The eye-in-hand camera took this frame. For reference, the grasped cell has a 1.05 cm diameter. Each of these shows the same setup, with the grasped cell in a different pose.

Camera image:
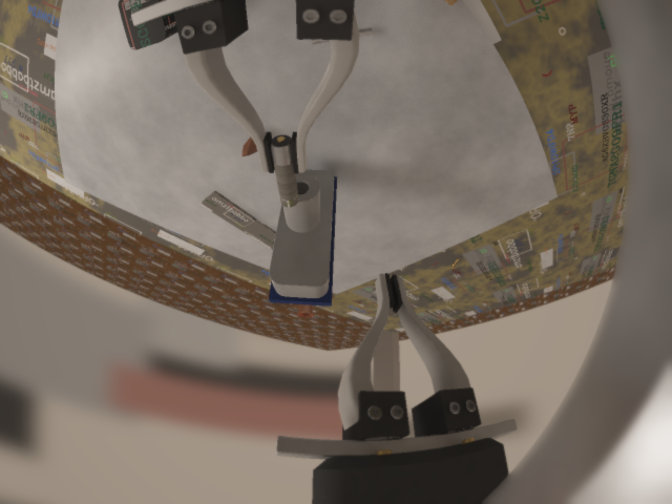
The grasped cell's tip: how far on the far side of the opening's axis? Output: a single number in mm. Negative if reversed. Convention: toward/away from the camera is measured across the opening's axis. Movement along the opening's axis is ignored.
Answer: -12.3

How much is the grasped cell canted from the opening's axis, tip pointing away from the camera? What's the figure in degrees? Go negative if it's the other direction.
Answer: +1

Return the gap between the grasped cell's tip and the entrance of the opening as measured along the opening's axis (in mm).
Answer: 1.9 mm

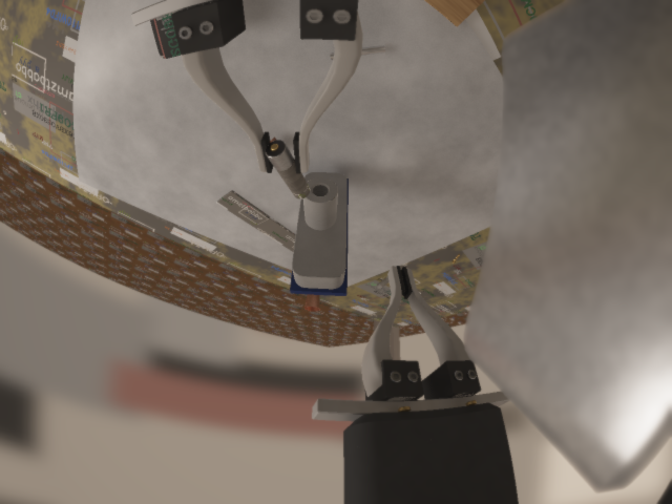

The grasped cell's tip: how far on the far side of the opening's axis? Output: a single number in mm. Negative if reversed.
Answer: -19.1

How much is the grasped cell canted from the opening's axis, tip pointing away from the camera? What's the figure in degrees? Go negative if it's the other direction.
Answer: +13

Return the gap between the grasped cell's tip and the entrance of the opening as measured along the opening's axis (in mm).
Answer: 19.5 mm

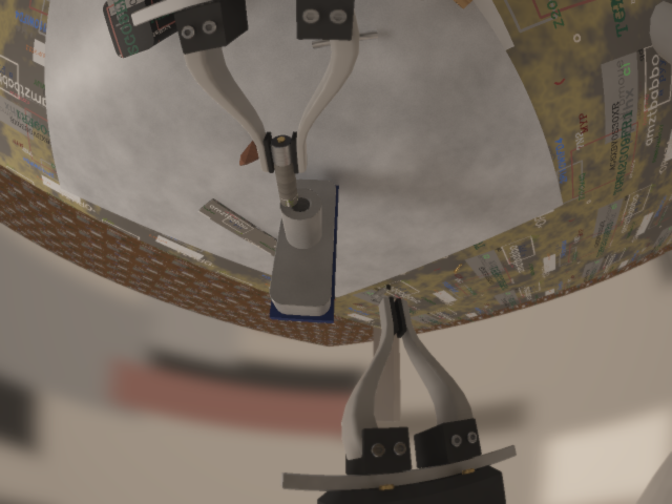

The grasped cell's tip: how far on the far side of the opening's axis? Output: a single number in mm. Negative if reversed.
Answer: +1.7

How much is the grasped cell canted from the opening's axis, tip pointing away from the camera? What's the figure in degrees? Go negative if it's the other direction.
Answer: 0

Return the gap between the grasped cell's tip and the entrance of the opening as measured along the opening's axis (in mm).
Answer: 2.0 mm

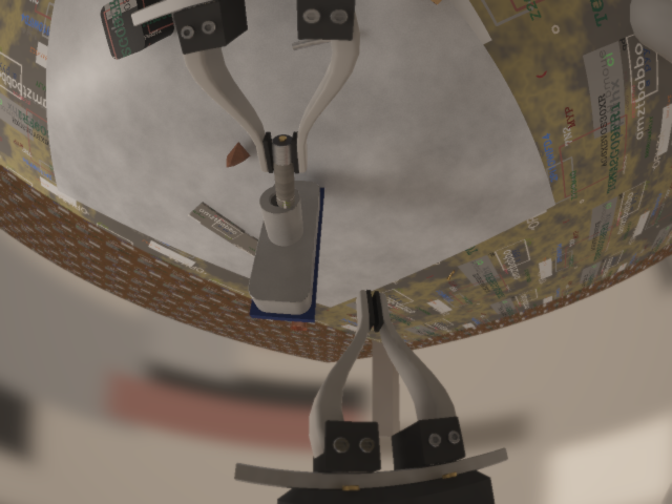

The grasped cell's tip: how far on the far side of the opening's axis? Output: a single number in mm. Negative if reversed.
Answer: -4.3

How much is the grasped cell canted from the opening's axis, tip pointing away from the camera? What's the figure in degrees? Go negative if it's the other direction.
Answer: +2

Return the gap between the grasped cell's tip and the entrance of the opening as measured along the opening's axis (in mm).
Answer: 0.5 mm

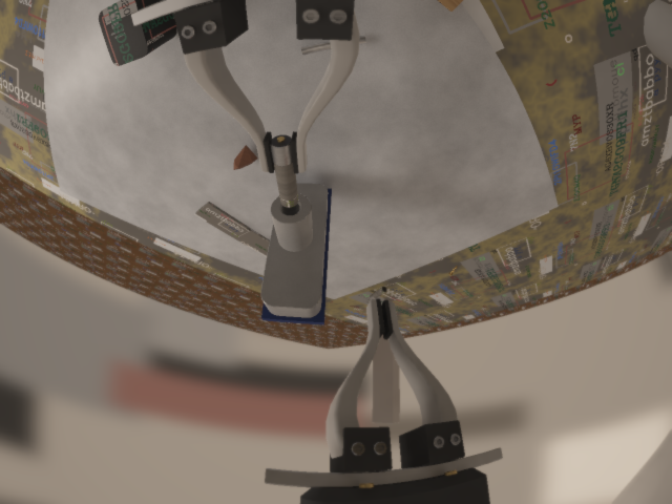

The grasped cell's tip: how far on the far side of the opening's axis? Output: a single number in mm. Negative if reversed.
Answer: 0.0

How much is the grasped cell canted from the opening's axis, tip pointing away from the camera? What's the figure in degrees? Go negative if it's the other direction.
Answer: 0

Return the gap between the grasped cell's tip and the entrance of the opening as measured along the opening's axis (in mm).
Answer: 5.7 mm
